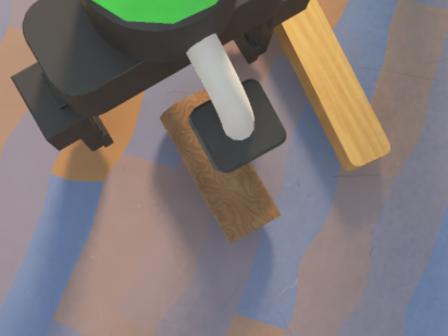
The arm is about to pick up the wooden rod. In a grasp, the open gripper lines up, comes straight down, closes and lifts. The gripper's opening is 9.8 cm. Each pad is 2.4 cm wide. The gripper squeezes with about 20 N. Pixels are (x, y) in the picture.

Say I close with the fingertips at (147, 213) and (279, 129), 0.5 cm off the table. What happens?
It's held firmly, and lifts cleanly.
